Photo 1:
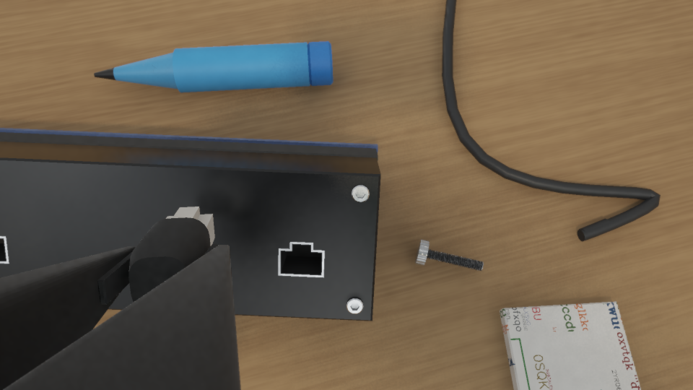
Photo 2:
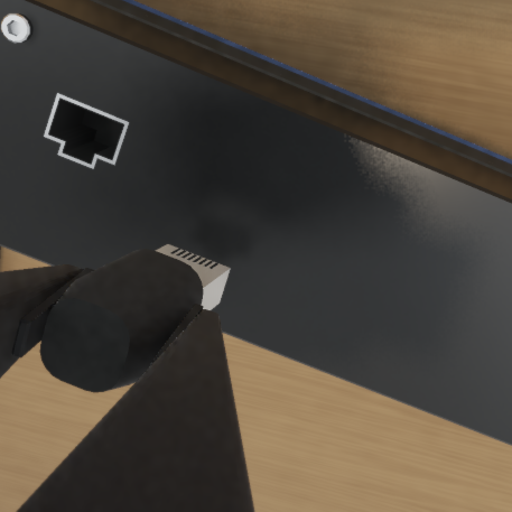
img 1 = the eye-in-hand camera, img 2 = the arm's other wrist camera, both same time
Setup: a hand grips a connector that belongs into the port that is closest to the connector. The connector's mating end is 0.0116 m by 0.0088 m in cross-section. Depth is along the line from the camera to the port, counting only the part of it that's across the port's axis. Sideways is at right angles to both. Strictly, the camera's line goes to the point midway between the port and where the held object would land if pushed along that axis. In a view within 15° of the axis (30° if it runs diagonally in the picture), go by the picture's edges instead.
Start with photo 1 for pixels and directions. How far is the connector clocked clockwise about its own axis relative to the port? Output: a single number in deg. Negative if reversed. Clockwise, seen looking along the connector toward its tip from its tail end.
-4
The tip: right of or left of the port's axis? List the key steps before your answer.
Tip at (191, 226), port at (301, 263)
Gap along the axis ≈ 11.3 mm
Pushed straight in, it lands at (203, 215)
Its miss has a component of 108.4 px left
Scale that way ≈ 3.48 px/mm
Offset = 108.4 / 3.48 = 31.1 mm
Answer: Left
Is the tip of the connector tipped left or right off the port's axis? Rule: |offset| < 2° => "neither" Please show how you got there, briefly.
Tip at (191, 226)
30 mm back along its center line: (167, 270)
If it were straight, that would be at (147, 268)
The difference has a component of 17.5 px right
At about 4.89 px/mm, that's 17.5 / 4.89 = 3.6 mm
Its tail end leans asin(3.6 / 30) = 7° that way, so its tip points left
Answer: Left
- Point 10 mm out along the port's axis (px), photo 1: (297, 276)
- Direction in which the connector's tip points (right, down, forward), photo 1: [-0.12, -0.25, 0.96]
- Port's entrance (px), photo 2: (86, 129)
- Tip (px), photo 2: (194, 273)
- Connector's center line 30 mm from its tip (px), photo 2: (110, 328)
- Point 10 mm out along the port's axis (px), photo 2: (62, 137)
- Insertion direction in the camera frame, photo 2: [0.01, -0.23, 0.97]
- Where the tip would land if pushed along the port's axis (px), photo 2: (210, 254)
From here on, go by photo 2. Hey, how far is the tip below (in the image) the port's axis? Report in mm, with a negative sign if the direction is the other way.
23.2
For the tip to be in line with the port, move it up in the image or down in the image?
Up
